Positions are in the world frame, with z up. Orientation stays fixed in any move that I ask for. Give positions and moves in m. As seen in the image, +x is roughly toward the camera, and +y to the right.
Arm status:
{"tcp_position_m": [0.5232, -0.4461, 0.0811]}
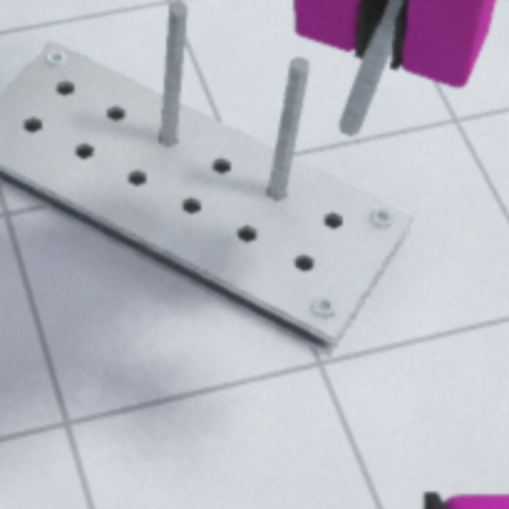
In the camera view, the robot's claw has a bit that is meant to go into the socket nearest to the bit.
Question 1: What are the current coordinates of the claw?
[0.5232, -0.4461, 0.0811]
